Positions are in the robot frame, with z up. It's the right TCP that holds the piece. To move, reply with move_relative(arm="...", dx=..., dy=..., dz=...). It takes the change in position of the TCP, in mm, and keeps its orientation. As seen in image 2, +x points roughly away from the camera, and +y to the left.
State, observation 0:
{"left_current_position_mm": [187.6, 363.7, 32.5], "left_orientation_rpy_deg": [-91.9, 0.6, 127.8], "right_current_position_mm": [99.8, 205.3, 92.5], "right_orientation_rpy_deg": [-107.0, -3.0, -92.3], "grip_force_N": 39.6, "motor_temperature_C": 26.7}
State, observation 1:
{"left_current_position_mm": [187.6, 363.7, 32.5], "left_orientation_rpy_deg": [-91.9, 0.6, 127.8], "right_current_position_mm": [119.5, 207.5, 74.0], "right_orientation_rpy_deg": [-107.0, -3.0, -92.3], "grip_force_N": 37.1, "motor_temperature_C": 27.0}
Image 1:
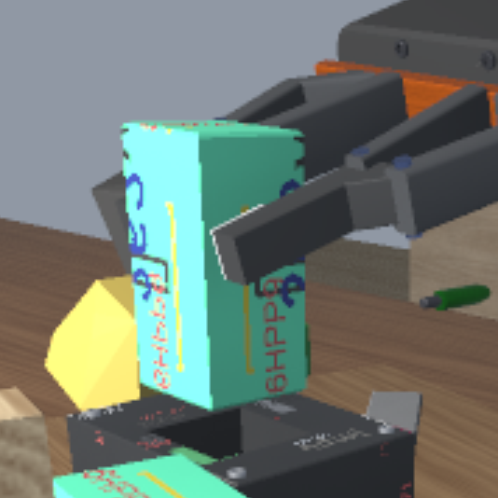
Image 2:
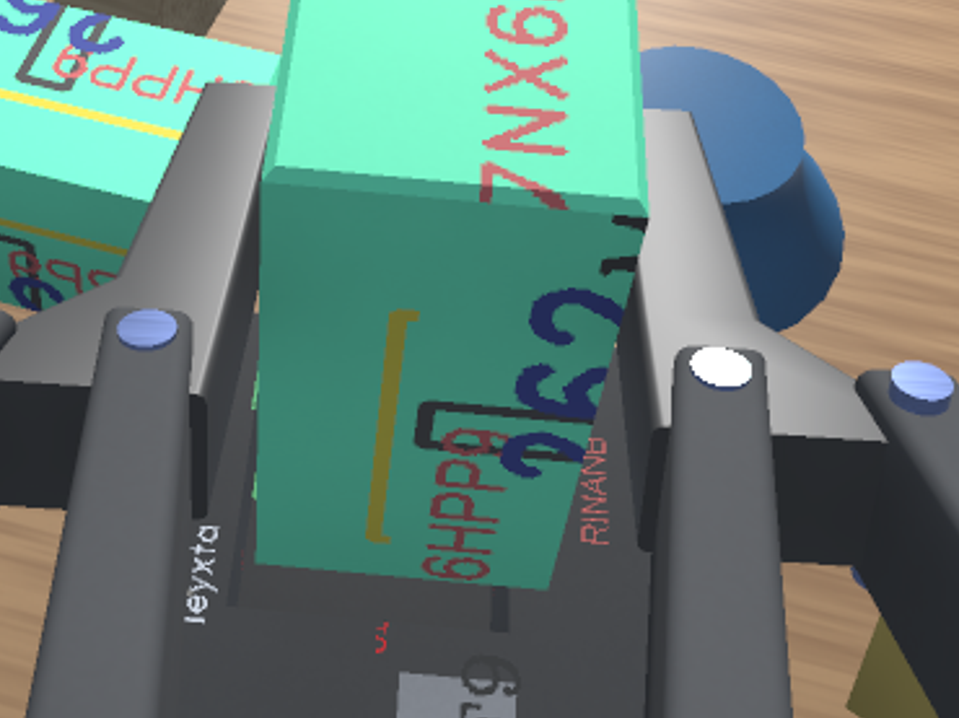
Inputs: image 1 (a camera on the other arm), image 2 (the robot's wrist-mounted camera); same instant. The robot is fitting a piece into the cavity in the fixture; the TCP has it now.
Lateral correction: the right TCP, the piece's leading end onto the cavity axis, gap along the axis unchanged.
move_relative(arm="right", dx=1.3, dy=2.9, dz=0.0)
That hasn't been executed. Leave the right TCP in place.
move_relative(arm="right", dx=0.0, dy=0.0, dz=0.0)
